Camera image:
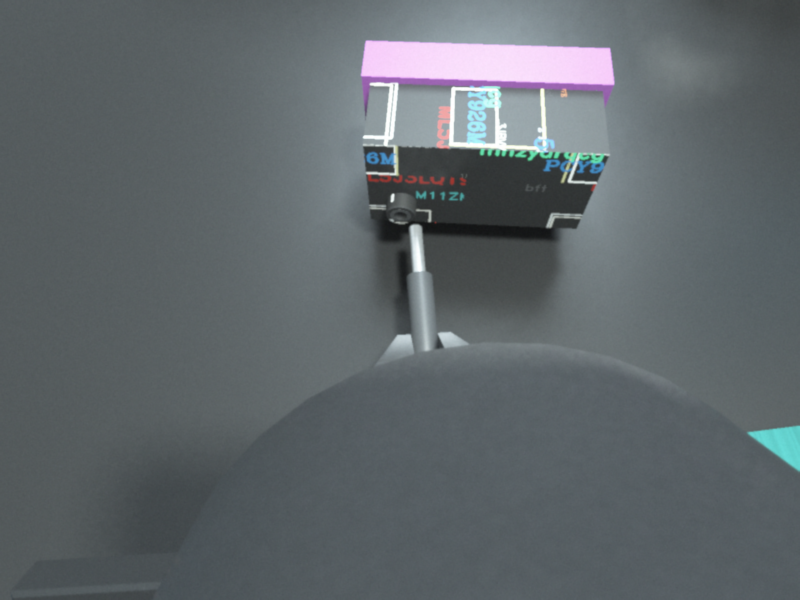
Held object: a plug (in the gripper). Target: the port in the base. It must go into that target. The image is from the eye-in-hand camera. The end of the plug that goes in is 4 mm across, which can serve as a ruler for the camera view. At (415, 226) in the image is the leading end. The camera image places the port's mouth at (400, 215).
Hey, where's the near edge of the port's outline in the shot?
(400, 211)
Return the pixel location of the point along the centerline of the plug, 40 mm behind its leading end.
(425, 345)
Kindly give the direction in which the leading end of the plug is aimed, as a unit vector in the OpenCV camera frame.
[-0.05, -0.89, 0.46]
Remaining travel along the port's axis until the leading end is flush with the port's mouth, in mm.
3.4 mm
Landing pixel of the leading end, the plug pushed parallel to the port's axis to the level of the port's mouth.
(415, 217)
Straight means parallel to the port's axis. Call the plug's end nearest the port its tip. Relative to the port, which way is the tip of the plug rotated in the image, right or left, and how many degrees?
Left, 7.2 degrees
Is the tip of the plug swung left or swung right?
It's swung left.
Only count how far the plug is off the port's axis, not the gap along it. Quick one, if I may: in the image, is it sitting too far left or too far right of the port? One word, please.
right
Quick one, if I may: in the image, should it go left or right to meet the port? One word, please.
left
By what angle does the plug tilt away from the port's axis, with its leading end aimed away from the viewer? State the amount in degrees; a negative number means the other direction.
0.5
